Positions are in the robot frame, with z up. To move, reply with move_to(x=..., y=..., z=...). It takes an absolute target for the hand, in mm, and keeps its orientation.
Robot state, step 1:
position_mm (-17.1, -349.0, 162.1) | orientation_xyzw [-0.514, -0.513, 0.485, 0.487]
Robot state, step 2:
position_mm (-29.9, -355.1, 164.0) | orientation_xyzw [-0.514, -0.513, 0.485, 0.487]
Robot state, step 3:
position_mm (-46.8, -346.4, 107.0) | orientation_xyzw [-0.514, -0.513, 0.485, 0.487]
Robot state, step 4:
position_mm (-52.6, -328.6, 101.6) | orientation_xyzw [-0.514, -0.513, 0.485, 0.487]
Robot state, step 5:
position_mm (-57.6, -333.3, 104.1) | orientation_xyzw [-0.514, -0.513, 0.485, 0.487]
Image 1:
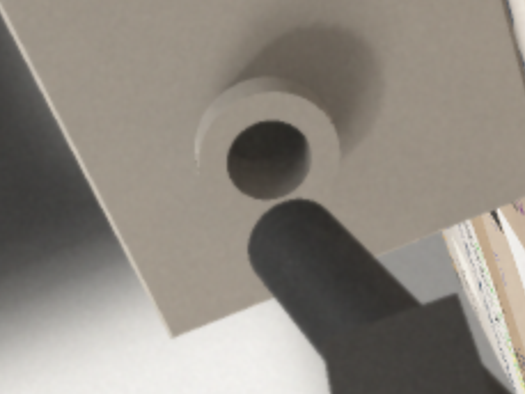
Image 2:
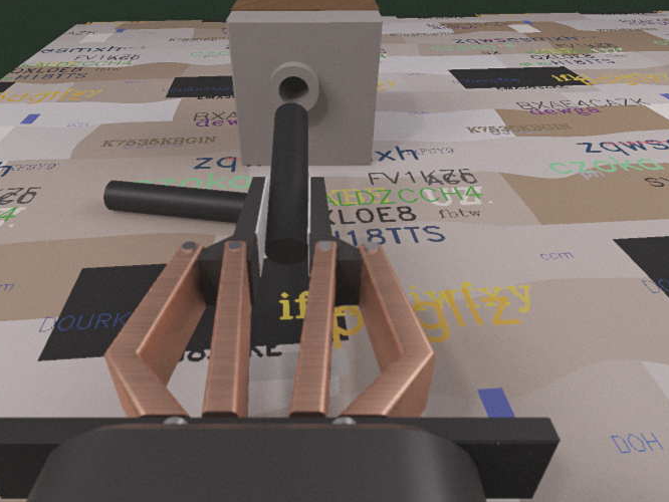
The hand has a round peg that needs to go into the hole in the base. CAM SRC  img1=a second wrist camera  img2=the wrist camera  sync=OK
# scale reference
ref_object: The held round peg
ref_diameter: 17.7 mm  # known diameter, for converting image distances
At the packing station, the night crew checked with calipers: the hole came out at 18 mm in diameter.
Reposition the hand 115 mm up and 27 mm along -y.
move_to(x=-57.6, y=-360.3, z=219.1)
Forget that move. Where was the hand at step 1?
(-17.1, -349.0, 162.1)
